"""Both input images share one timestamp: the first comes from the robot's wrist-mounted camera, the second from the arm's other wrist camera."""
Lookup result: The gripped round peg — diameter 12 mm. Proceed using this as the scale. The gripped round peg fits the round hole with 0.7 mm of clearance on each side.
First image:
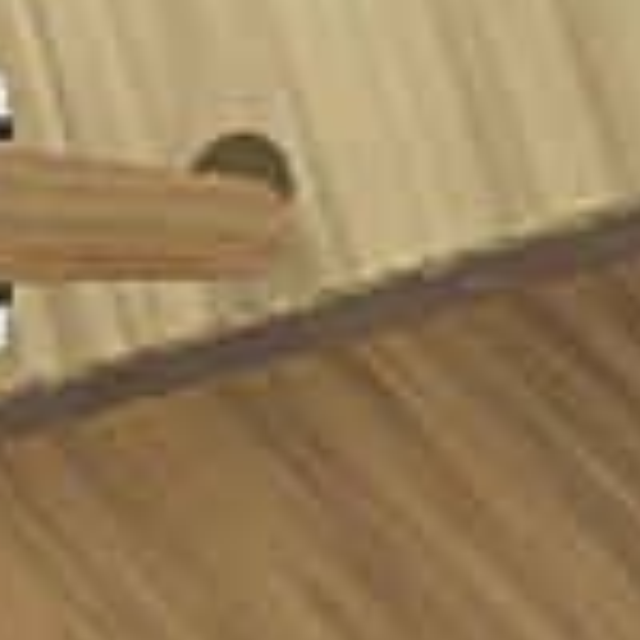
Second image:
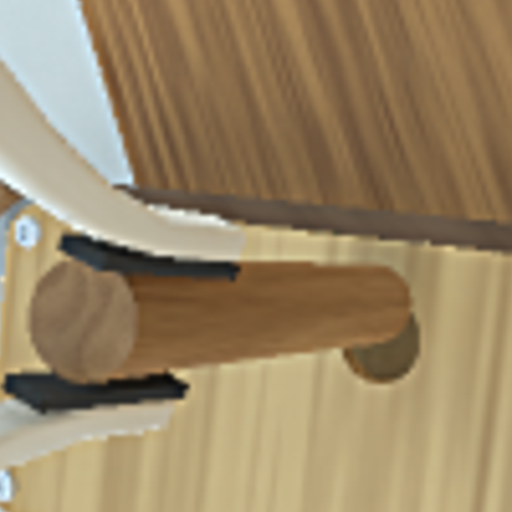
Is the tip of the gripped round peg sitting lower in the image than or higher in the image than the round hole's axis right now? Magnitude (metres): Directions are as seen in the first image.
0.005 m lower
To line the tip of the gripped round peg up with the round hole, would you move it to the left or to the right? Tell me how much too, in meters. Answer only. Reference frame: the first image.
0.002 m left
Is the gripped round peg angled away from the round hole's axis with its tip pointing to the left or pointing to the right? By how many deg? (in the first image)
5.2 deg right
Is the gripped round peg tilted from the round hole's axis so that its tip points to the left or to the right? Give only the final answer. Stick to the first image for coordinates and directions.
right
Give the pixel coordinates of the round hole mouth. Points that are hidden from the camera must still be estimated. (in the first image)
(239, 185)
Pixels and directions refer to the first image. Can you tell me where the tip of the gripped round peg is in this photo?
(243, 228)
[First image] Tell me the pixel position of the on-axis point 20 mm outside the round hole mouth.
(195, 174)
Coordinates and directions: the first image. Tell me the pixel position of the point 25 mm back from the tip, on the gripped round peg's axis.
(165, 224)
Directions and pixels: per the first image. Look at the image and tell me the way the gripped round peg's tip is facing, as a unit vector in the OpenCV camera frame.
[0.45, 0.03, 0.89]
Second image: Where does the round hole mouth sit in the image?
(380, 340)
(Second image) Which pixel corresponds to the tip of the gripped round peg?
(373, 303)
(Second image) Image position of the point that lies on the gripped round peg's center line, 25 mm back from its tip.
(310, 307)
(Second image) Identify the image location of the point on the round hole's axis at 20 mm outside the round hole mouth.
(321, 343)
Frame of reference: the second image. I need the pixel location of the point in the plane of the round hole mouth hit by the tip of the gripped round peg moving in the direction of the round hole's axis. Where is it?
(384, 303)
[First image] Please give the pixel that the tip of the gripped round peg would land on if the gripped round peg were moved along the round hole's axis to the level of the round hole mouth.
(252, 230)
